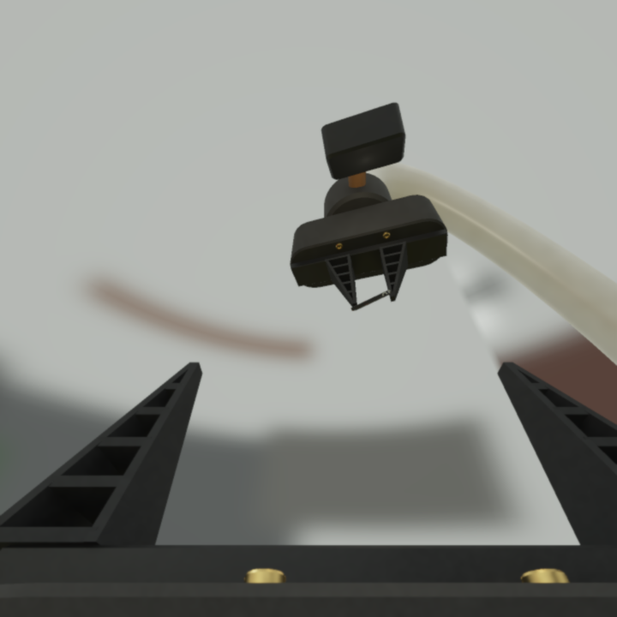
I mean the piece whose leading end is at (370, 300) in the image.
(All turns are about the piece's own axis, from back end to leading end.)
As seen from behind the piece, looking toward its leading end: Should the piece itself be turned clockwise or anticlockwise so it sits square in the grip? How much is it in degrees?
Anticlockwise, 15.2 deg

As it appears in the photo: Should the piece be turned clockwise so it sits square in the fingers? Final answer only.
Yes

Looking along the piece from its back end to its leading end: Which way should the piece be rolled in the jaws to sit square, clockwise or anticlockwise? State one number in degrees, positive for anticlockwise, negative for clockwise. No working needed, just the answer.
15.2

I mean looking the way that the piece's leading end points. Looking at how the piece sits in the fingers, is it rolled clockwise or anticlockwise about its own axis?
Clockwise
